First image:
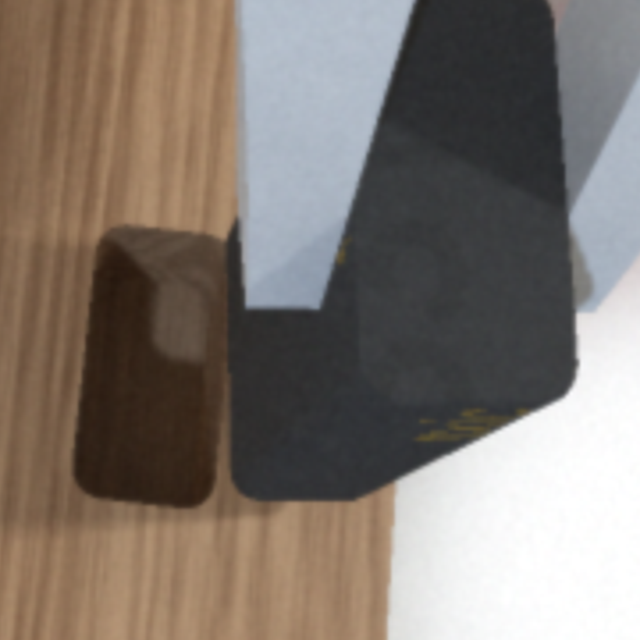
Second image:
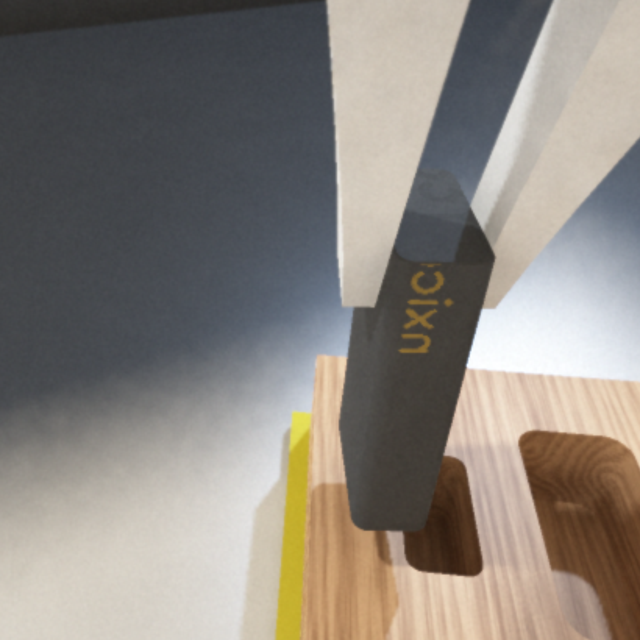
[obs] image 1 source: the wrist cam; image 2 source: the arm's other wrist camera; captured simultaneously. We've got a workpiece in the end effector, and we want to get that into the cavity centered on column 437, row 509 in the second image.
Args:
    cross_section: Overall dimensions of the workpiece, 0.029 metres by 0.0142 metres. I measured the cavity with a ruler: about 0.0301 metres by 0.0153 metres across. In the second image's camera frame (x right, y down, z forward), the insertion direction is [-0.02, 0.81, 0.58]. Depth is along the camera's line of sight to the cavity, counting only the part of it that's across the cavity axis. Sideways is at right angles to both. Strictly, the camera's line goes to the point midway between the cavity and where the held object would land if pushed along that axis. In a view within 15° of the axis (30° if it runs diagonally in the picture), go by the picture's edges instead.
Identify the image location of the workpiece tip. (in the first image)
[298, 356]
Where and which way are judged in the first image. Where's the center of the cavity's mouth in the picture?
[154, 363]
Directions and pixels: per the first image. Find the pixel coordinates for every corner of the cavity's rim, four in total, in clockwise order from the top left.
[98, 221], [237, 237], [213, 512], [68, 495]
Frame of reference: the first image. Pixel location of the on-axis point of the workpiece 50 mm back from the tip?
[418, 225]
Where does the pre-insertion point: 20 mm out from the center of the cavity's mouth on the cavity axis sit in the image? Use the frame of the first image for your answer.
[172, 325]
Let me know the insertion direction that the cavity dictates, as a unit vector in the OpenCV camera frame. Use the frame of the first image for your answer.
[-0.01, 0.25, 0.97]
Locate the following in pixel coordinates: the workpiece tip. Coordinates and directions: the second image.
[379, 470]
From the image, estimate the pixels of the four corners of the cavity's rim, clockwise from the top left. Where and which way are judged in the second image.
[396, 451], [464, 457], [486, 578], [406, 570]
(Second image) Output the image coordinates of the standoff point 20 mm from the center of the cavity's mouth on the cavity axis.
[455, 445]
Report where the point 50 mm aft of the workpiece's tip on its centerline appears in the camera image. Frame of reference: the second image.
[417, 267]
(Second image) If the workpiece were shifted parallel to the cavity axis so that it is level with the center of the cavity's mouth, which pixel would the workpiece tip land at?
[372, 504]
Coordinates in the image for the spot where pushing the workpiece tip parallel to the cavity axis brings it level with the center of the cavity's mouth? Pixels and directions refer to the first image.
[280, 375]
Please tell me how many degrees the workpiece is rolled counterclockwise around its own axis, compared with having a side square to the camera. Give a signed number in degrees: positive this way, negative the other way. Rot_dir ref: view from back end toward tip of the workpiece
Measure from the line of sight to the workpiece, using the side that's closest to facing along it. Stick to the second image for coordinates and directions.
17
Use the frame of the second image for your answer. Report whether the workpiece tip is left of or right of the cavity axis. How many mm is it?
Left, 13 mm
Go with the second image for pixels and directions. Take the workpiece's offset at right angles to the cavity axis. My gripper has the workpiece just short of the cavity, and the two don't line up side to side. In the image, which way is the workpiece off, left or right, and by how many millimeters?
Left, 13 mm
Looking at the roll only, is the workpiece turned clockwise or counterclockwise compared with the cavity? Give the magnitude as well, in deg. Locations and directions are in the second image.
Counterclockwise, 6°
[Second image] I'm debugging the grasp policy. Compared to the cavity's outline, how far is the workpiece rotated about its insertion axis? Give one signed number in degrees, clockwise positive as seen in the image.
-6°
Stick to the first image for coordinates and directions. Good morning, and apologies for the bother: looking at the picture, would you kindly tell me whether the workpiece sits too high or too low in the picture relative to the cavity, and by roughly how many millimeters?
Too low, by 1 mm
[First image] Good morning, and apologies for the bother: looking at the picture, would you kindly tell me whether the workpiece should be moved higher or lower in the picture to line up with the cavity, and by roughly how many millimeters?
Higher, by 1 mm
